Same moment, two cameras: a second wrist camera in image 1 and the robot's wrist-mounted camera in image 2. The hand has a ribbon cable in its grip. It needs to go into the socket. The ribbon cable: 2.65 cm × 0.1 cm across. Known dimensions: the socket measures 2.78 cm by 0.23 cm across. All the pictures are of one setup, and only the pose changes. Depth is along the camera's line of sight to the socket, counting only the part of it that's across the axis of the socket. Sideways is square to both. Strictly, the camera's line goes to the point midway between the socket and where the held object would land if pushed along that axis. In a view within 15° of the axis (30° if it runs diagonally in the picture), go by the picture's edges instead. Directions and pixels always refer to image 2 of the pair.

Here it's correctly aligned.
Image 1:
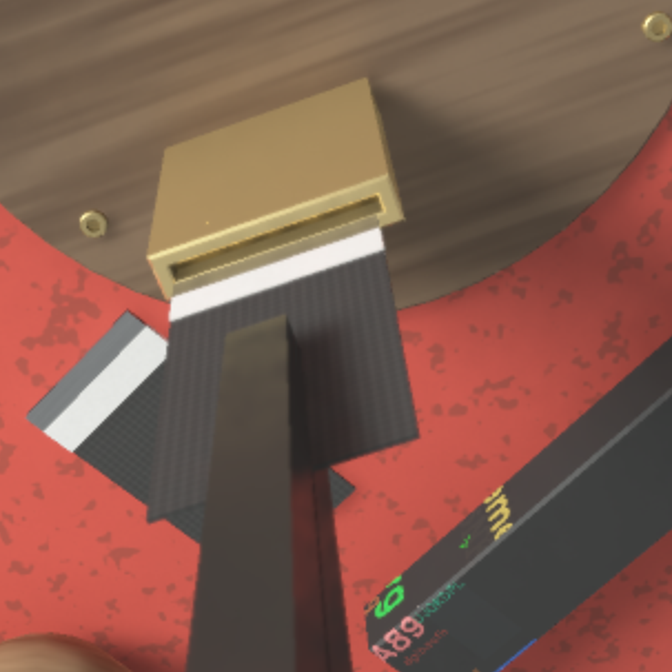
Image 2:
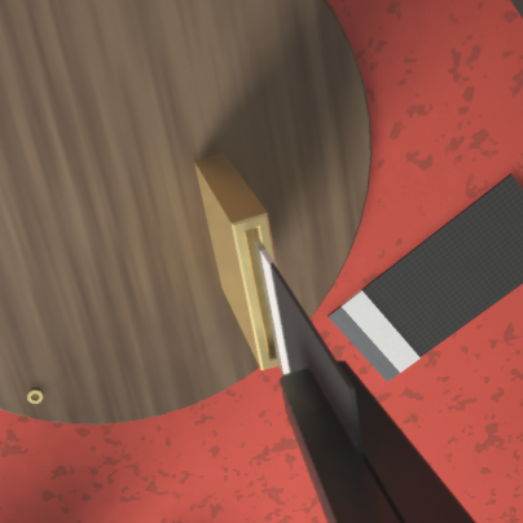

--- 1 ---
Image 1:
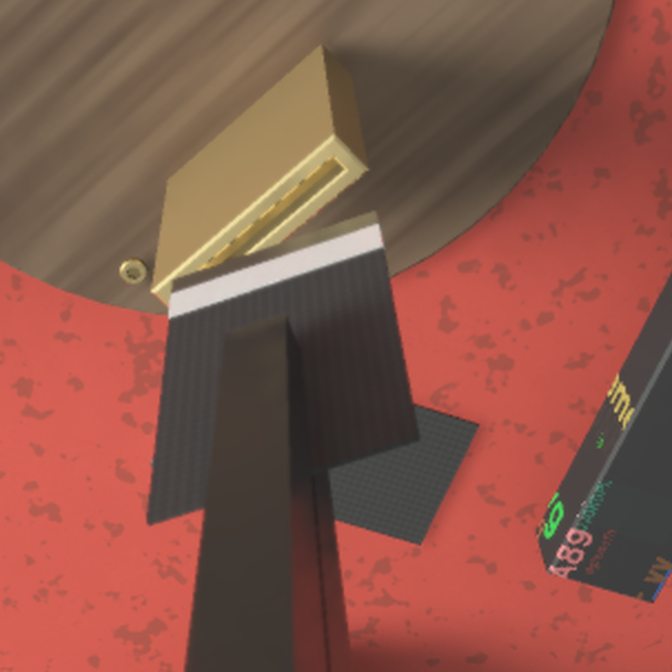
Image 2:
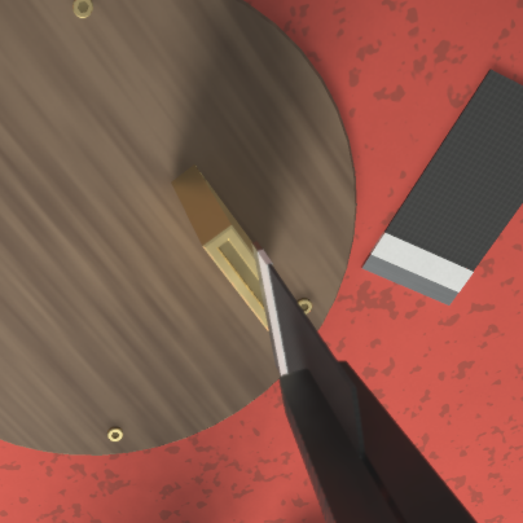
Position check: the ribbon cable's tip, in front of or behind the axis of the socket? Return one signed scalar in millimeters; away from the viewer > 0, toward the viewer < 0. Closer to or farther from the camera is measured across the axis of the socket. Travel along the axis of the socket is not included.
-2.7
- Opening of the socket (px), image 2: [262, 296]
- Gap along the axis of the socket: 9.1 mm

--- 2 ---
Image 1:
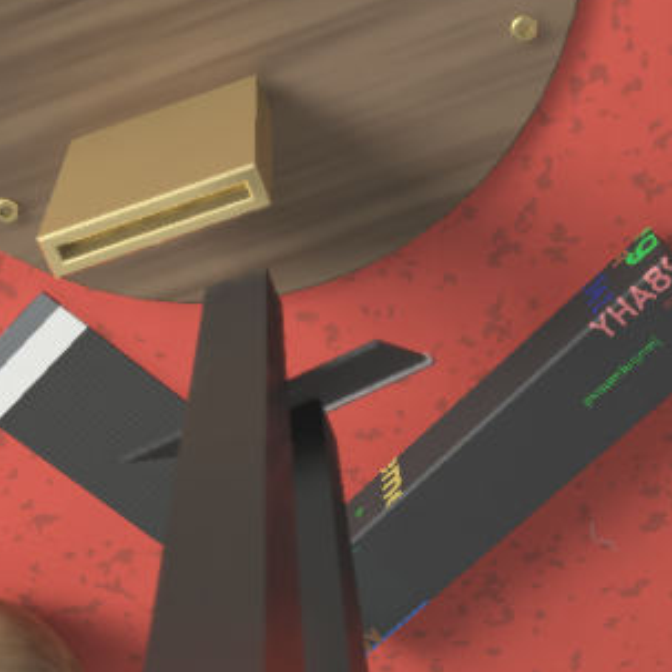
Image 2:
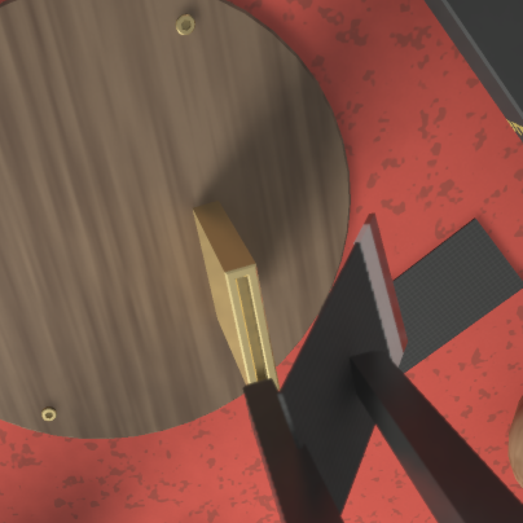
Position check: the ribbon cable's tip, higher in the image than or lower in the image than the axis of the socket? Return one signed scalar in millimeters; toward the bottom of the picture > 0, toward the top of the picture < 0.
-23.7
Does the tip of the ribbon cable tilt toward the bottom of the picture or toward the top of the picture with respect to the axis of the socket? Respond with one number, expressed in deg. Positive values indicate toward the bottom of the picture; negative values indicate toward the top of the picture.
-11
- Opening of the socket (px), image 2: [253, 334]
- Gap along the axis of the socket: 25.1 mm

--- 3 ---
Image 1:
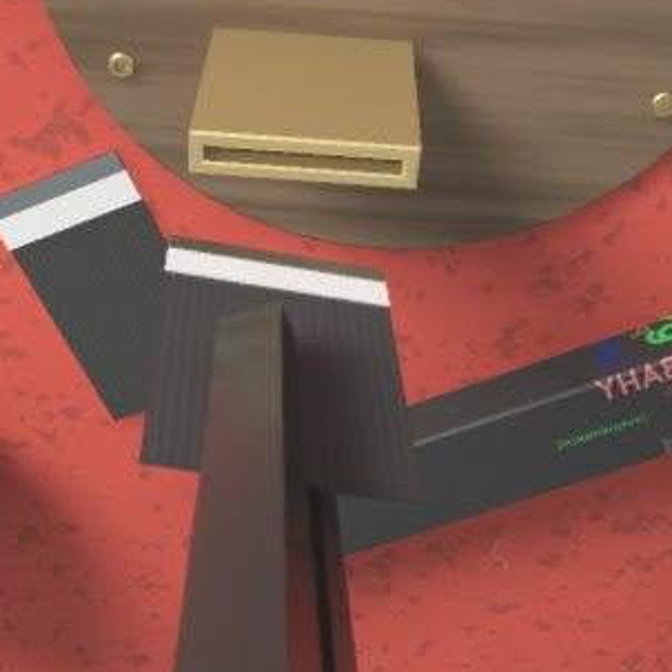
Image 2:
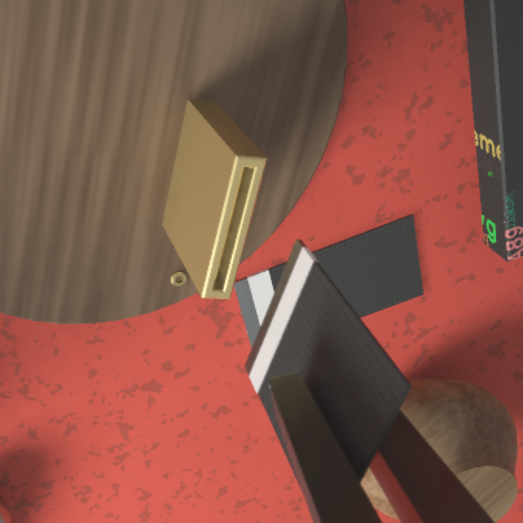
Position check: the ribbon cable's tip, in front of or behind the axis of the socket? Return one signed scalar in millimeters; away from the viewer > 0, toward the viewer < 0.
1.6
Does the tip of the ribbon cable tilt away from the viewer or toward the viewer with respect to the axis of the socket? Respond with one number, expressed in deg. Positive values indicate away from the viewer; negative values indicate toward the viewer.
6
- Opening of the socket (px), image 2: [233, 232]
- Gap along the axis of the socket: 27.4 mm

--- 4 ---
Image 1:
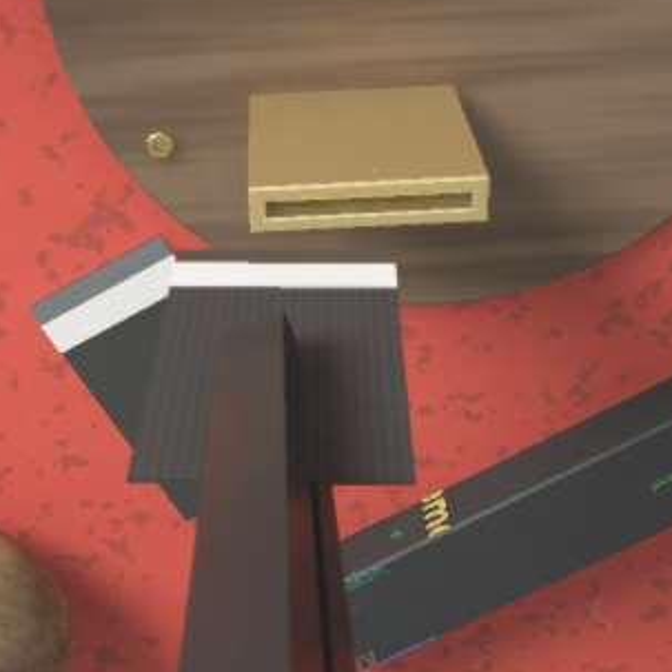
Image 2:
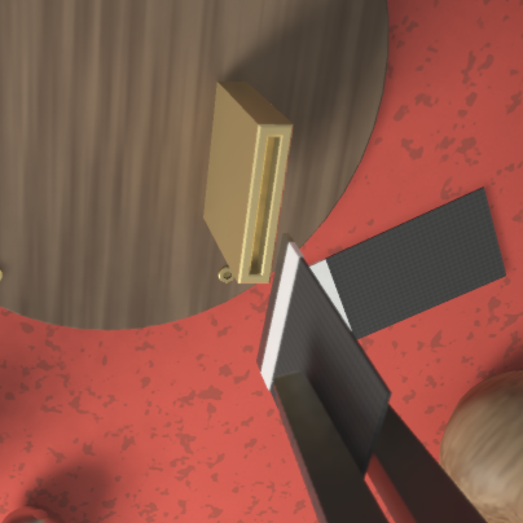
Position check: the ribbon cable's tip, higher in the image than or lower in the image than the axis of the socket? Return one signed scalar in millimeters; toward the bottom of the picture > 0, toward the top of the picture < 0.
11.4
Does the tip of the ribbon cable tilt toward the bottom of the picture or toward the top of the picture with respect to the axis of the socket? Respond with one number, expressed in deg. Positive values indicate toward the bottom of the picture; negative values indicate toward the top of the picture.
-2
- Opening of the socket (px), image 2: [264, 208]
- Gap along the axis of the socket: 17.5 mm

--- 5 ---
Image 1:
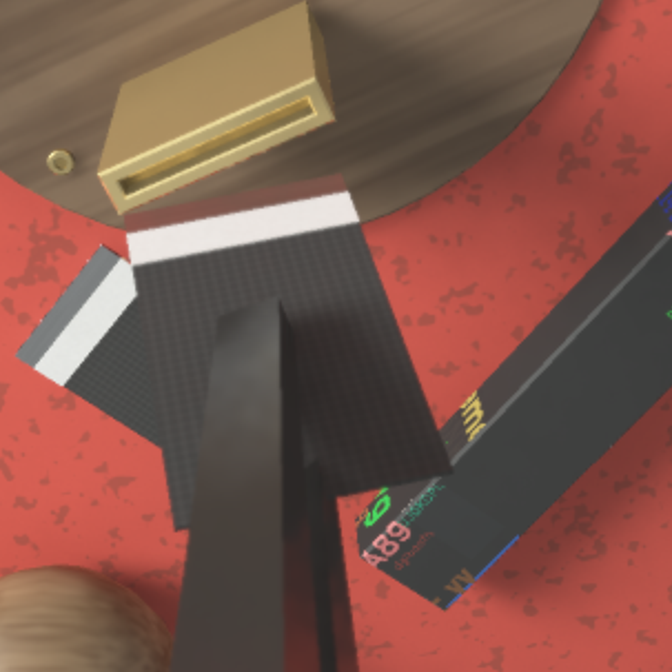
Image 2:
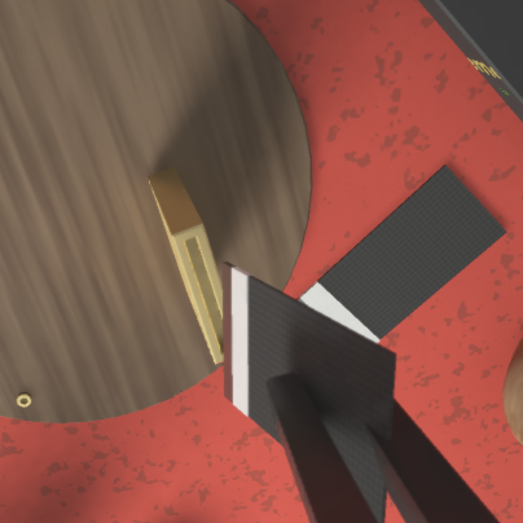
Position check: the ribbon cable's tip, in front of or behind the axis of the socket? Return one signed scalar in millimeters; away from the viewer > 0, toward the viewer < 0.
-3.0
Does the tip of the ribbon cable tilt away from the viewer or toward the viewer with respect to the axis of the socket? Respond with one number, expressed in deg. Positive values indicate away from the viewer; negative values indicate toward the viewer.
2
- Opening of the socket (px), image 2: [209, 297]
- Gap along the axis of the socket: 20.7 mm
